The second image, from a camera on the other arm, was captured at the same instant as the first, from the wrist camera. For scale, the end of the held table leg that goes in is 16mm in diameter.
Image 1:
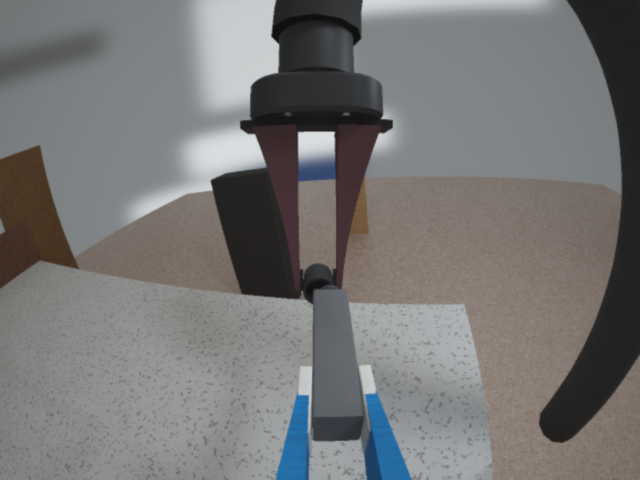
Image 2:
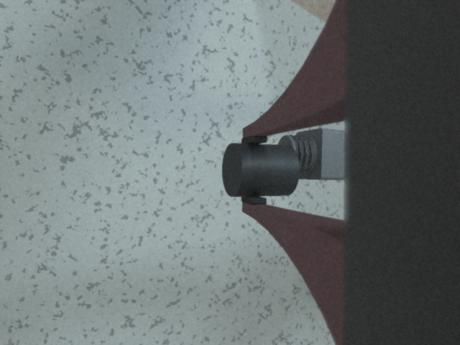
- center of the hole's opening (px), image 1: (318, 292)
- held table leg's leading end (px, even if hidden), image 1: (329, 295)
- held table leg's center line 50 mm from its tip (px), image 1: (332, 343)
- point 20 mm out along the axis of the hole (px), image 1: (319, 308)
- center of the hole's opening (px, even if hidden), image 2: (286, 170)
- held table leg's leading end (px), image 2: (284, 153)
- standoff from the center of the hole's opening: 0.3 mm
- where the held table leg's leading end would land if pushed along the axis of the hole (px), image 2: (283, 153)
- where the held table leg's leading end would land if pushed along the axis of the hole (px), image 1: (329, 294)

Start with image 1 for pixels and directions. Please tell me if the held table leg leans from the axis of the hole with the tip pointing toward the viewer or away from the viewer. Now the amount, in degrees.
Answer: away, 1°

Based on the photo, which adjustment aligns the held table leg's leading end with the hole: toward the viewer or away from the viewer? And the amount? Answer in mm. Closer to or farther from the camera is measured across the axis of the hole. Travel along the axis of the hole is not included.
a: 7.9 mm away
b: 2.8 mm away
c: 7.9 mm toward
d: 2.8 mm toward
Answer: d

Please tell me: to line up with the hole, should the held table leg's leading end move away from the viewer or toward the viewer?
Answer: toward

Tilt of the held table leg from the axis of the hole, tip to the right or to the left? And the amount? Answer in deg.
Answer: right, 2°

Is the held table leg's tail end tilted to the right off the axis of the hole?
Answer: no

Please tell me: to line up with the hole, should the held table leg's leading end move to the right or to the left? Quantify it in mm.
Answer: left, 6.8 mm

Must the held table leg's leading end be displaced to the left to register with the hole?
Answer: yes
